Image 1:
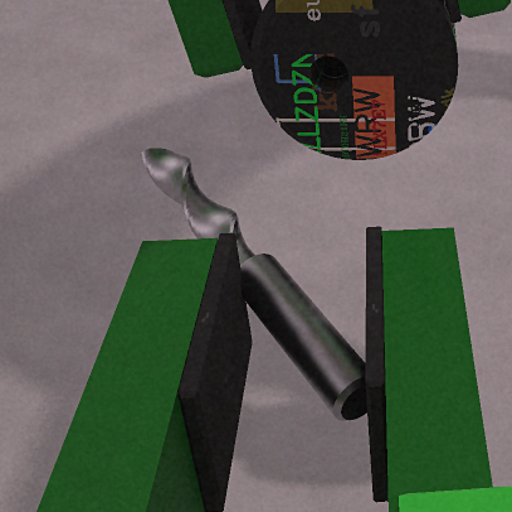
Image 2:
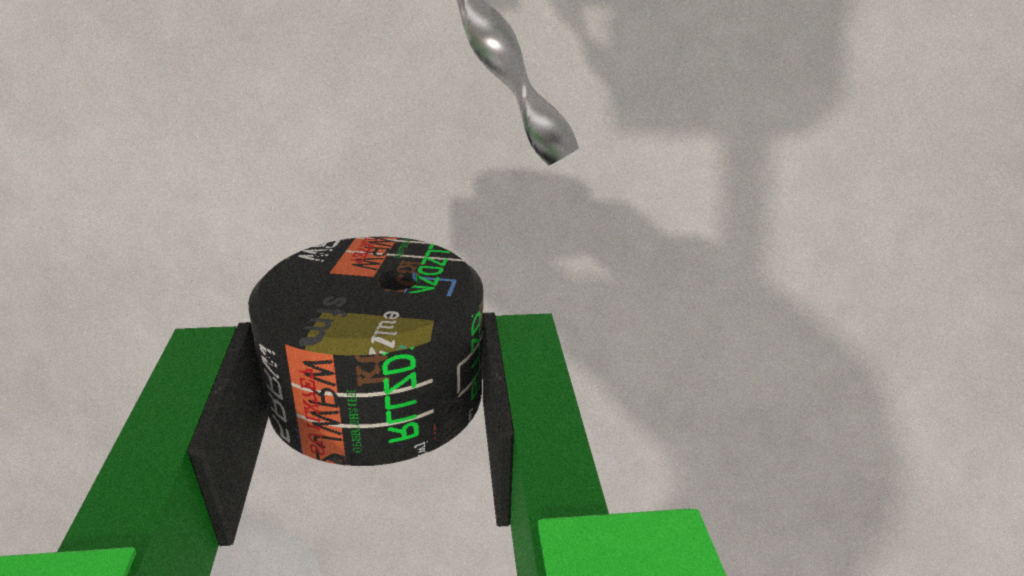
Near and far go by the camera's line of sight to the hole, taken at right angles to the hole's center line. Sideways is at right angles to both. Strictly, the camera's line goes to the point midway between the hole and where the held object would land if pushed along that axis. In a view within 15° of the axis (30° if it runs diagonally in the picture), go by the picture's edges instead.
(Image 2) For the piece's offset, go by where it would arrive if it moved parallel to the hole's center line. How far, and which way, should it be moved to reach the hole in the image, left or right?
28.3 mm left
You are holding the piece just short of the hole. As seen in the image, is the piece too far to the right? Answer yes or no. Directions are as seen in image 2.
Yes
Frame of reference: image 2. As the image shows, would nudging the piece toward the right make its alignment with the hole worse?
Yes
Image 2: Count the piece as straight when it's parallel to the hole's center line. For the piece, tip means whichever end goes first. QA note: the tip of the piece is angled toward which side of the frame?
Right
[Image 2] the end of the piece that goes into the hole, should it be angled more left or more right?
left
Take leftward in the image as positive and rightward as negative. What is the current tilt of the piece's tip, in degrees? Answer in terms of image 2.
-33°
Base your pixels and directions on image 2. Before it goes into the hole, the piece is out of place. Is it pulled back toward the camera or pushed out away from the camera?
Pushed out
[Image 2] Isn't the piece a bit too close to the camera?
No
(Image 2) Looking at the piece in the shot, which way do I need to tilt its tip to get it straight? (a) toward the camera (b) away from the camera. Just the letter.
b
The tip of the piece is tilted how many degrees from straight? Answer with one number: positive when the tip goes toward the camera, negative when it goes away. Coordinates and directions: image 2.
+17°
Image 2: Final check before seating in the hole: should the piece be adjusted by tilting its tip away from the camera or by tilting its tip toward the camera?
It should be adjusted by tilting its tip 17° away from the camera.
